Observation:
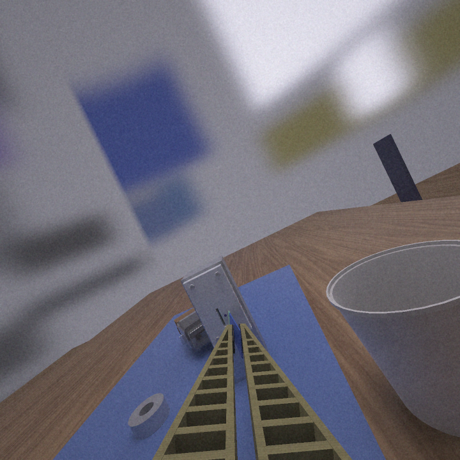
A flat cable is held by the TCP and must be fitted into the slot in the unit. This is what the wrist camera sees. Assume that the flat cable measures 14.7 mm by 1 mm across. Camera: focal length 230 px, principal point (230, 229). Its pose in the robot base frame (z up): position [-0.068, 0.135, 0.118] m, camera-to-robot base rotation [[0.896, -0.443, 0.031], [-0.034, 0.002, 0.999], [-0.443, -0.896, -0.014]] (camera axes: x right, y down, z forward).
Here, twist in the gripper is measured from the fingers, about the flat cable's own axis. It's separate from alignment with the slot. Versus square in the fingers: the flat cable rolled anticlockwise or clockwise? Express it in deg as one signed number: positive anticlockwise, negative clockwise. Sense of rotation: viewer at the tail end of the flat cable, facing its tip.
0

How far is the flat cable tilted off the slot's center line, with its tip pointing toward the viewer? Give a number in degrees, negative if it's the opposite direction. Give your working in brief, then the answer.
Tip at (228, 319)
50 mm back along its center line: (239, 340)
If it were straight, that would be at (231, 353)
The difference has a component of 12.3 px toward the viewer
At about 1.75 px/mm, that's 12.3 / 1.75 = 7.0 mm
Its tail end leans asin(7.0 / 50) = 8° that way, so its tip points away from the viewer
Answer: -8

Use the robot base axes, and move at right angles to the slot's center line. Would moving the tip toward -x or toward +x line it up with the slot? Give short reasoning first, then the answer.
Move to the right ≈ -6.1 mm, along [0.91, 0.00, -0.42]
Move away from the viewer ≈ -1.2 mm, along [-0.42, 0.00, -0.91]
x: -6.1 × 0.91 + -1.2 × -0.42 = -5.0 mm
Answer: -x

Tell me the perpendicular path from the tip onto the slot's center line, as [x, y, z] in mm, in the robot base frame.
[-5.0, 0.0, 3.7]

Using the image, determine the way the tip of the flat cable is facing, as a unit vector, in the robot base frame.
[-0.15, 0.99, -0.09]

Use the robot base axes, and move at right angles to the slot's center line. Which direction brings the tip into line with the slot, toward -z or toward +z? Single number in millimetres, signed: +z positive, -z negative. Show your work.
Move to the right ≈ -6.1 mm, along [0.91, 0.00, -0.42]
Move away from the viewer ≈ -1.2 mm, along [-0.42, 0.00, -0.91]
z: -6.1 × -0.42 + -1.2 × -0.91 = 3.7 mm
Answer: 3.7

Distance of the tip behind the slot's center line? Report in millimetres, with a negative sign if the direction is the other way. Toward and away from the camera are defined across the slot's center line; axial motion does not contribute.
1.2

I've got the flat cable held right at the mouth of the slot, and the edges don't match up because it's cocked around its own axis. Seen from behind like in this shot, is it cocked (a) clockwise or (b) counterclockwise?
a

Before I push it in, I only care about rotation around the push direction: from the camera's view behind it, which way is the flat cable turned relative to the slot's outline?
Clockwise

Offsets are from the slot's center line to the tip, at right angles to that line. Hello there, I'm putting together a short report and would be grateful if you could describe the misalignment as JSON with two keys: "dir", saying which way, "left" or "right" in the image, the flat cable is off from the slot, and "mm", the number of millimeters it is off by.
{"dir": "right", "mm": 6.1}

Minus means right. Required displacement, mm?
6.1 mm

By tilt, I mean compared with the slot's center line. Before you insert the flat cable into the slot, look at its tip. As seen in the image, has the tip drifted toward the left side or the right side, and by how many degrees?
The left side, 6 degrees

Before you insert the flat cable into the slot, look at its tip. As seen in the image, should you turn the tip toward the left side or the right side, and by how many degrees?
The right side, 6 degrees

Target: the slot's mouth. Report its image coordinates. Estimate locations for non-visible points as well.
(220, 317)

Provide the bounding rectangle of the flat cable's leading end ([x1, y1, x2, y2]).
[227, 309, 230, 329]

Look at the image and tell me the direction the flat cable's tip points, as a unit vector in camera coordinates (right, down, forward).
[-0.13, 0.14, 0.98]

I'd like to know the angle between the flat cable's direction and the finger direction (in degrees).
9

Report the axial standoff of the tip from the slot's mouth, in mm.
1.4

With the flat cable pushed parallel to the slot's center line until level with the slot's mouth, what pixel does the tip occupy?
(228, 318)
